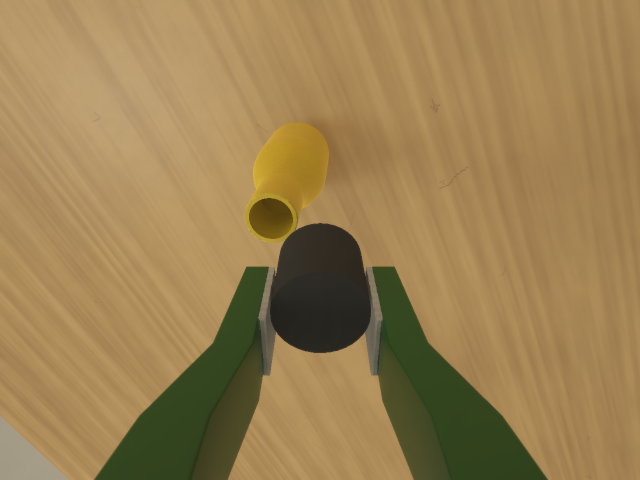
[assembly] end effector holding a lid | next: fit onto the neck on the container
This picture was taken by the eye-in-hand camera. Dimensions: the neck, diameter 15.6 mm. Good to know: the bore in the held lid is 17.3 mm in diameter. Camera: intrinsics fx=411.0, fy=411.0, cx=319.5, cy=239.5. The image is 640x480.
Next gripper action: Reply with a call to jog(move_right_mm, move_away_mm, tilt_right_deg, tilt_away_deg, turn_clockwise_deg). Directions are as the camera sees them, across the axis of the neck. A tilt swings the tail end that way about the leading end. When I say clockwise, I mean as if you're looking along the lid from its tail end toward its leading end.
jog(-16.0, -2.3, -4, -1, 0)
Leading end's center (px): (320, 259)
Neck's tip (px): (270, 219)
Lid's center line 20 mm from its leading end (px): (320, 305)
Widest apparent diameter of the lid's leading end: 82 px
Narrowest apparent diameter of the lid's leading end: 70 px
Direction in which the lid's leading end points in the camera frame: [0.00, -0.47, 0.88]
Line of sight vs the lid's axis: 30.9 degrees
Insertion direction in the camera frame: [0.06, -0.44, 0.90]
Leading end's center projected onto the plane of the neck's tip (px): (322, 239)
